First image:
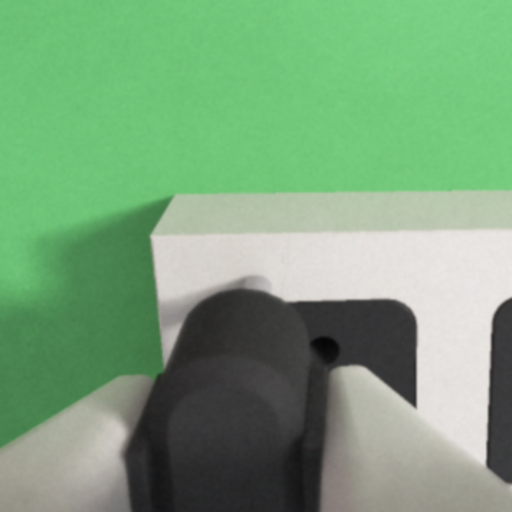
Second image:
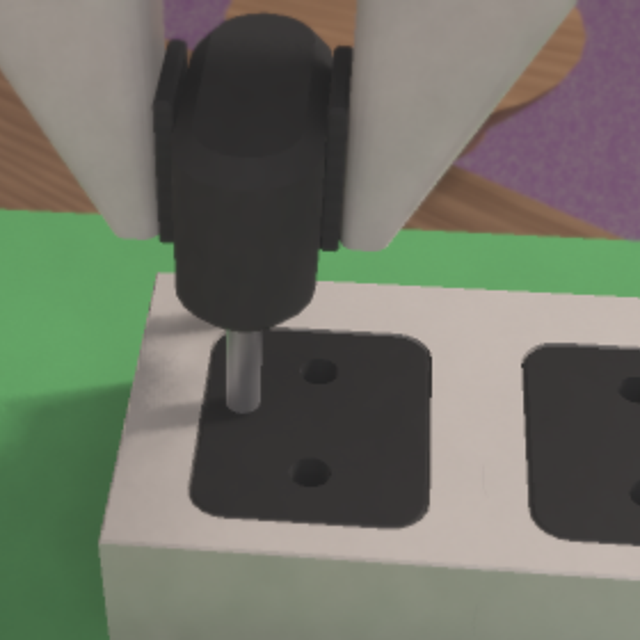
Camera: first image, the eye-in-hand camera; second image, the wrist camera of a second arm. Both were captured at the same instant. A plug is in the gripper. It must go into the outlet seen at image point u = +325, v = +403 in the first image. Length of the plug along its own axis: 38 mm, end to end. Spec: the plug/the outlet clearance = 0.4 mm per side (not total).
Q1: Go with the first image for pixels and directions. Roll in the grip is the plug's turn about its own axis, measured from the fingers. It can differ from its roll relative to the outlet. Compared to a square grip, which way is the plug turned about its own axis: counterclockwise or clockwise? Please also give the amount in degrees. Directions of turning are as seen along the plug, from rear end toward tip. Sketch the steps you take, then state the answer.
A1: Across its tip, its midline runs from (247, 343) to (275, 342)
Square in the fingers, that would run from (247, 343) to (275, 342)
So it's rolled about 0°
Final answer: 0 degrees
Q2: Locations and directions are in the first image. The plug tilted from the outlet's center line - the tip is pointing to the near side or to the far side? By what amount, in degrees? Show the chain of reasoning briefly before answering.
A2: If it were straight, the plug would be seen about 29° from end-on
It's seen about 28° from end-on
Its rear end leans 29 - 28 = 1° to the near side, so its tip points to the far side
Final answer: 1 degree to the far side
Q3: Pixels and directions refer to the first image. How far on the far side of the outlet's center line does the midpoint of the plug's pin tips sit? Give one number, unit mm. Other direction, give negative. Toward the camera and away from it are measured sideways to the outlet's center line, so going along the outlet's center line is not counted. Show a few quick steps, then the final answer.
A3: The first image: tip at (261, 343), outlet at (325, 403)
The second image: tip at (249, 357), outlet at (314, 420)
Let g be the gap along the axis, d the offset away from the first image's camera, and s the offset to the right in the first image
s ≈ -11.0 mm
In the first image it looks -8.8 mm out along the axis: 0.53 g + 0.84 d + 0.06 s = -8.8
In the second image it looks 7.8 mm out along the axis: 0.75 g - 0.65 d - 0.11 s = 7.8
Solving: g = 0.3 mm, d = -9.8 mm
Final answer: -9.8
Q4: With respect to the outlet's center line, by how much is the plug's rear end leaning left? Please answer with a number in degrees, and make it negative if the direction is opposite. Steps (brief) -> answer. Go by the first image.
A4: Tip at (261, 343)
30 mm back along its center line: (238, 461)
If it were straight, that would be at (236, 462)
The difference has a component of 2.1 px right
At about 8.48 px/mm, that's 2.1 / 8.48 = 0.2 mm
Its rear end leans asin(0.2 / 30) = 0° that way
Final answer: 0
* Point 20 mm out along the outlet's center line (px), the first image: (320, 482)
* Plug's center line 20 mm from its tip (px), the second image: (252, 224)
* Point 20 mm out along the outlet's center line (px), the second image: (323, 287)
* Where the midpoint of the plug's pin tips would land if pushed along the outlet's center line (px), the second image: (249, 358)
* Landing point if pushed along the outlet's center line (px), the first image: (261, 342)
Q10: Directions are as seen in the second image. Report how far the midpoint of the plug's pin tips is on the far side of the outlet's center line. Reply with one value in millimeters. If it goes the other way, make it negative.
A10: 11.8
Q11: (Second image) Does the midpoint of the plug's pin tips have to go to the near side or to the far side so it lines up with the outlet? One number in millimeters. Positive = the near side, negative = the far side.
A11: 11.8
